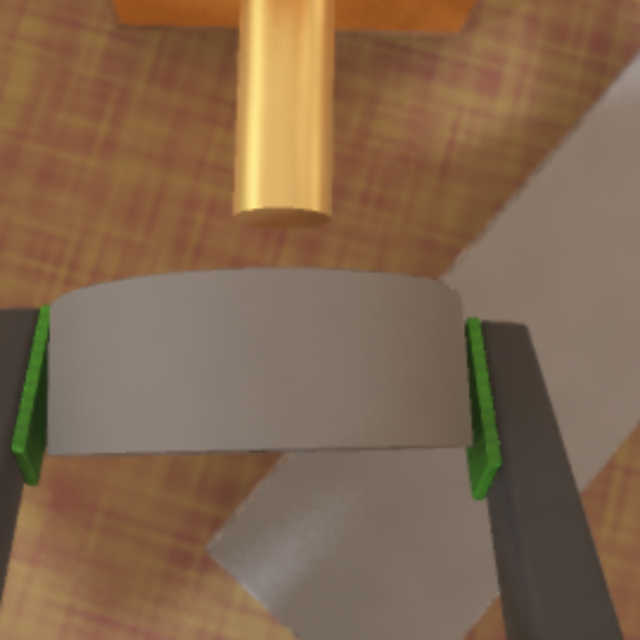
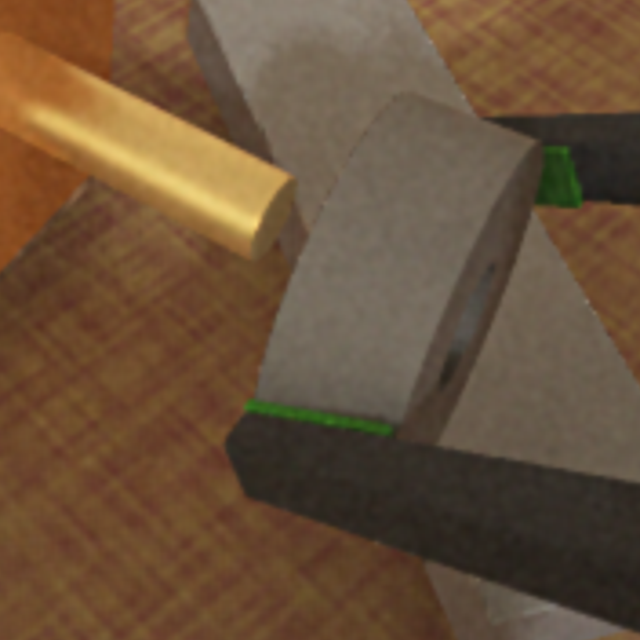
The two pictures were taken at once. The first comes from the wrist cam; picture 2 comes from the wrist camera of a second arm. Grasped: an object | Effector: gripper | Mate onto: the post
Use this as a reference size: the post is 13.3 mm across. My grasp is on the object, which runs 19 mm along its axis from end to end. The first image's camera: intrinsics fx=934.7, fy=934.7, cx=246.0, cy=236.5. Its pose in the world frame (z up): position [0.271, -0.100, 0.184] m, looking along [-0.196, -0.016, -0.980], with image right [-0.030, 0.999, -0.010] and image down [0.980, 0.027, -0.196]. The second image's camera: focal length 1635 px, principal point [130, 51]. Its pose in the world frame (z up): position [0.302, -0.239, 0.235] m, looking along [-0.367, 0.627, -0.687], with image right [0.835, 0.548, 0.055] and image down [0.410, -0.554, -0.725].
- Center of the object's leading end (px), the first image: [255, 307]
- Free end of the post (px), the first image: [282, 218]
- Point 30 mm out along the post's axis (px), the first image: [277, 446]
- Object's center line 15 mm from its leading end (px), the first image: [258, 423]
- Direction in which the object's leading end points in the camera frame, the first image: [-0.02, -0.97, 0.23]
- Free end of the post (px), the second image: [273, 219]
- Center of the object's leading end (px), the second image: [339, 272]
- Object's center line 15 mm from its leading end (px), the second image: [441, 317]
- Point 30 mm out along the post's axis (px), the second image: [467, 320]
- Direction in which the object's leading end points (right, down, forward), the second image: [-0.86, -0.35, 0.36]
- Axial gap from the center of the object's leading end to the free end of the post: 12.1 mm
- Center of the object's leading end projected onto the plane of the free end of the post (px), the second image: [262, 232]
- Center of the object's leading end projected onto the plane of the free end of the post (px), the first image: [258, 217]

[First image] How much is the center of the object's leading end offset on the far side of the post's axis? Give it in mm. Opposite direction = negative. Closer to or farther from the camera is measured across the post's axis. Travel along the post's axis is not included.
-0.4

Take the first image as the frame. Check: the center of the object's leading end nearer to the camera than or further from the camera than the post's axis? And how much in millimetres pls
Nearer, 0.4 mm

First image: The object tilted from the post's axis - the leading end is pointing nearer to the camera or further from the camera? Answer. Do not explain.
Further

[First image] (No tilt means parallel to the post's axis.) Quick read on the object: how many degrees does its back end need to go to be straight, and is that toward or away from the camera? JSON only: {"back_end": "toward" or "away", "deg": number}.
{"back_end": "away", "deg": 2}
